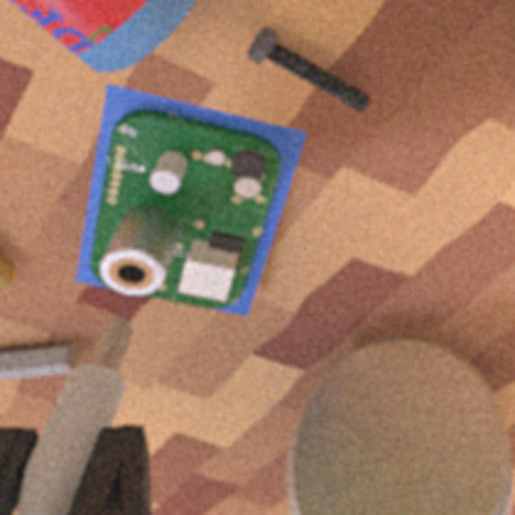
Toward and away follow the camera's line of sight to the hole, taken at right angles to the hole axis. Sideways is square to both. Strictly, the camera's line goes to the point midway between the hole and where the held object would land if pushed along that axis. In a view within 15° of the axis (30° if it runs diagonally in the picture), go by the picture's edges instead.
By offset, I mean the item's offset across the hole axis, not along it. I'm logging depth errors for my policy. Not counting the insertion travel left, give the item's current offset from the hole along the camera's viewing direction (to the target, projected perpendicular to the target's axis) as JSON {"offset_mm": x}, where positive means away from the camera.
{"offset_mm": 2.1}
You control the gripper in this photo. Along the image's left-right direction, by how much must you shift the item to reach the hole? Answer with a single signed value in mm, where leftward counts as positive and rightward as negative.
+1.9 mm
